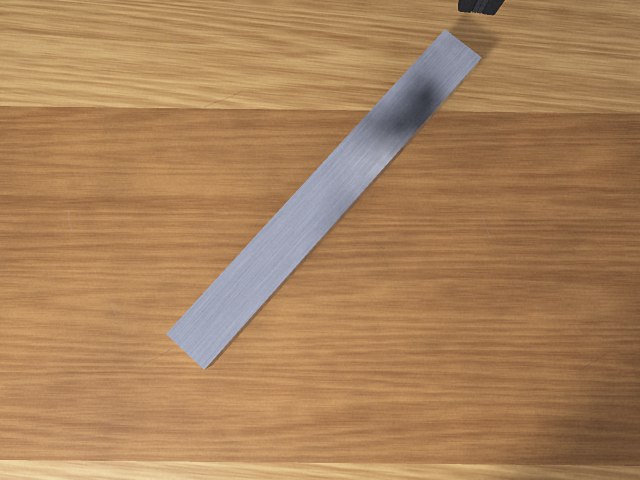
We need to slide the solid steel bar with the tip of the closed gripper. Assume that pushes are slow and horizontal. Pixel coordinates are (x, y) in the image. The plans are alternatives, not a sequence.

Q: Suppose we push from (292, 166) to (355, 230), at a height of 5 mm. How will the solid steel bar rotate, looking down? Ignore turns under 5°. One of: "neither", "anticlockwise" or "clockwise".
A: anticlockwise

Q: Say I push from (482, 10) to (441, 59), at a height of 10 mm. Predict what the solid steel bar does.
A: It slides along with almost no turn.

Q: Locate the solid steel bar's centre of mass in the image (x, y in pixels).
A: (332, 192)

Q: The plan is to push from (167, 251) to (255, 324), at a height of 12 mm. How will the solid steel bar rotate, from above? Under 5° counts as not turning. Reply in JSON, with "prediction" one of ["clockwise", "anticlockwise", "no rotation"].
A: {"prediction": "anticlockwise"}

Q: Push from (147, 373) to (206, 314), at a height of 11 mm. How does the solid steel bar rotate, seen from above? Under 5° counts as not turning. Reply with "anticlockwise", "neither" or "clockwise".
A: neither
